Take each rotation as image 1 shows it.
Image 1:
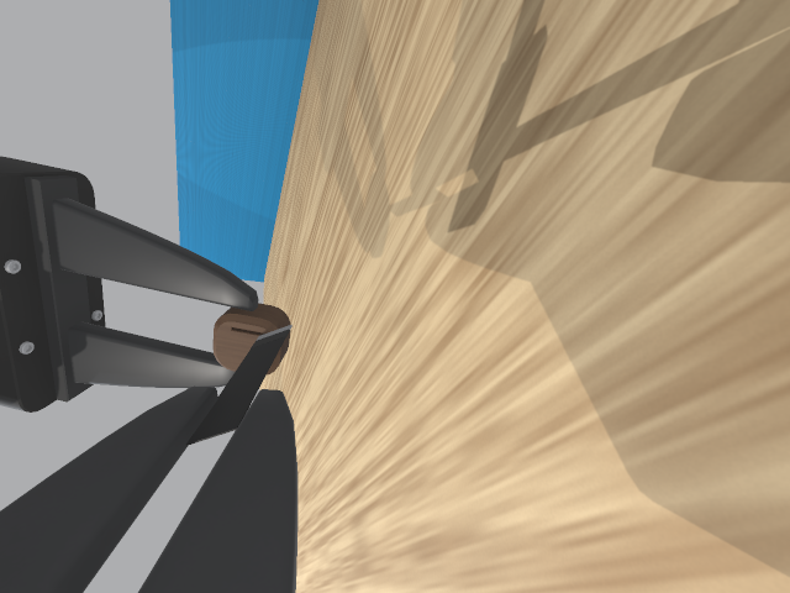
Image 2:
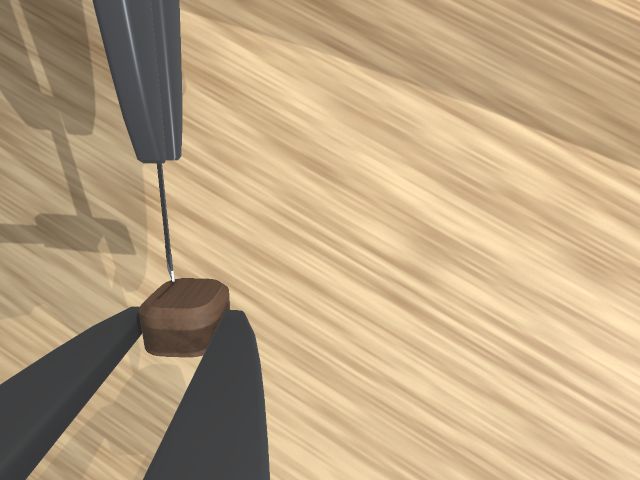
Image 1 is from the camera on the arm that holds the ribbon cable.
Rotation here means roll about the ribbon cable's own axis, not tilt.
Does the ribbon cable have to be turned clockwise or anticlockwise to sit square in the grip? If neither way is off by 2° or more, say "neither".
Clockwise
